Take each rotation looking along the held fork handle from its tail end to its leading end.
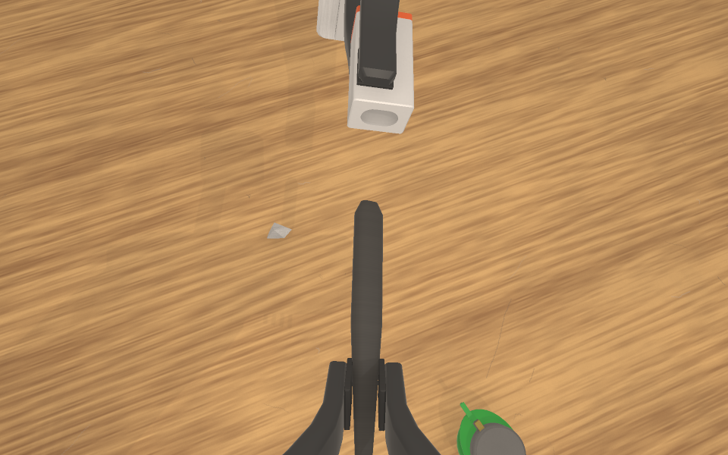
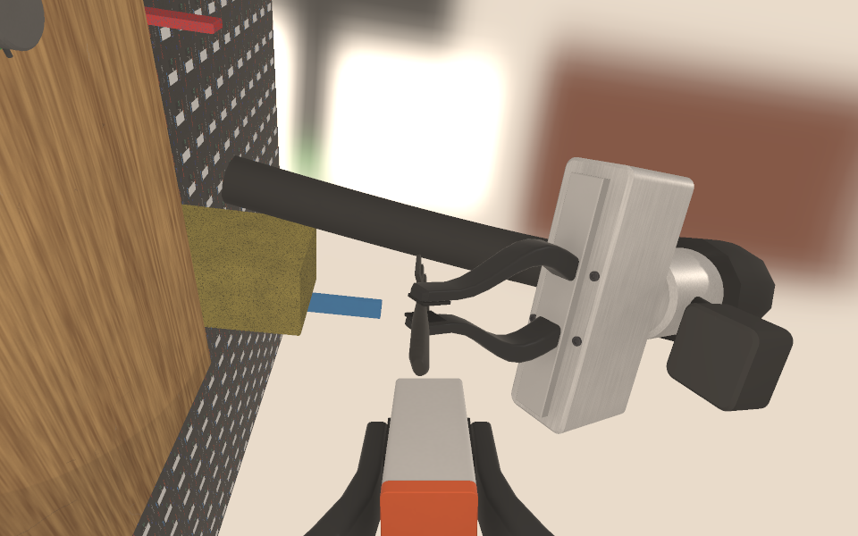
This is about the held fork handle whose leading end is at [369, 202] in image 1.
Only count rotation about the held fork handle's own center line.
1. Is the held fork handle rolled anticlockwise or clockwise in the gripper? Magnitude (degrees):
clockwise, 25 degrees
